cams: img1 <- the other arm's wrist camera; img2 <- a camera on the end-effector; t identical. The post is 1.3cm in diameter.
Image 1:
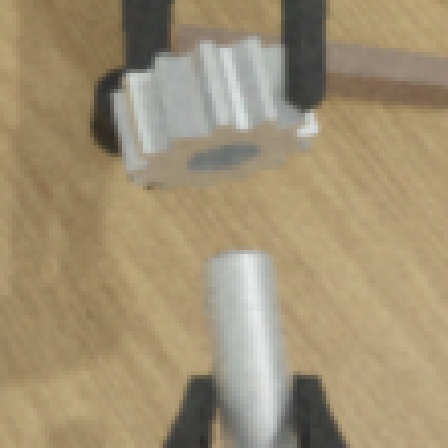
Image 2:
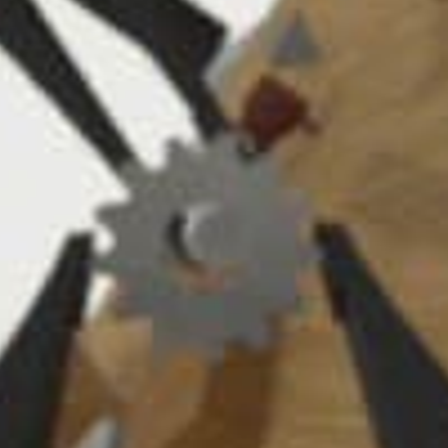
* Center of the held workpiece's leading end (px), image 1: (223,157)
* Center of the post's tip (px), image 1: (235,258)
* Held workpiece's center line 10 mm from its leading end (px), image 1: (211,106)
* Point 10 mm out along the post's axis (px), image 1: (228,205)
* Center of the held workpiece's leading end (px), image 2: (205,242)
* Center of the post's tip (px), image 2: (221,238)
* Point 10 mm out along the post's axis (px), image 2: (221,248)
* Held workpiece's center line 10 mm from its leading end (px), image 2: (205,246)
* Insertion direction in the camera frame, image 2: [-0.01, 0.01, 1.00]
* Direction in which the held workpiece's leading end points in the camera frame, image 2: [-0.02, 0.13, 0.99]
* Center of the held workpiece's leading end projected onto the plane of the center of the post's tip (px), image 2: (206,224)
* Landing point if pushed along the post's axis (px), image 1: (236,252)
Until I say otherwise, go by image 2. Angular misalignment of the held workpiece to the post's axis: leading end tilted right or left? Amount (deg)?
Left, 1 degree
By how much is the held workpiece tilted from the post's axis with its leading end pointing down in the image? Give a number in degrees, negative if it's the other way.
7
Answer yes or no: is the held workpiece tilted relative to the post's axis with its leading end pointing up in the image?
No
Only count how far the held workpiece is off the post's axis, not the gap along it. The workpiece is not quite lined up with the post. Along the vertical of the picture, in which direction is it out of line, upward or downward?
Upward
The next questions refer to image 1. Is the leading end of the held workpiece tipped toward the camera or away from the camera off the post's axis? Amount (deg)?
Away, 4 degrees
